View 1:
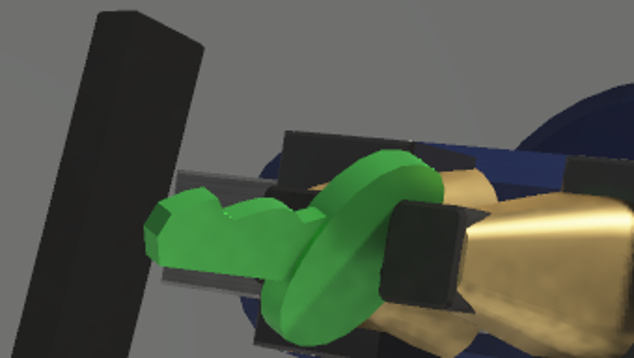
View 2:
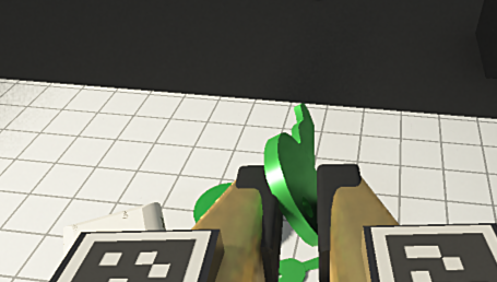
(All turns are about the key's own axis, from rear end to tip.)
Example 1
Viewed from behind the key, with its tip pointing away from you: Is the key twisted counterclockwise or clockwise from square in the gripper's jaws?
Counterclockwise
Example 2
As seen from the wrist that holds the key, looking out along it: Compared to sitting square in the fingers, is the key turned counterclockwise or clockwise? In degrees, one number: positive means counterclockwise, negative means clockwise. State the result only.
28
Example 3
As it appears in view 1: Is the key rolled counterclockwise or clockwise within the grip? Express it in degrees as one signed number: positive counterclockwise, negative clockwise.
-28
